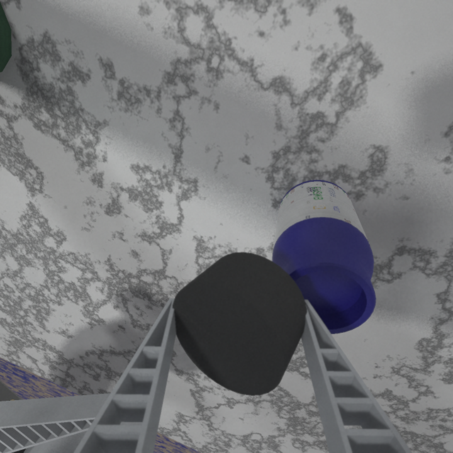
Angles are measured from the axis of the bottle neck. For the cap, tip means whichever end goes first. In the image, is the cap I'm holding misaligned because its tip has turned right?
Yes

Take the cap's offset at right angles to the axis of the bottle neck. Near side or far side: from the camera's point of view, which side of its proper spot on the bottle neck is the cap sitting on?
Near side

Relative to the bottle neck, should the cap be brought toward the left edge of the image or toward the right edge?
It should be brought toward the right edge.

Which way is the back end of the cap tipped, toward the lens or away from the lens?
Toward the lens
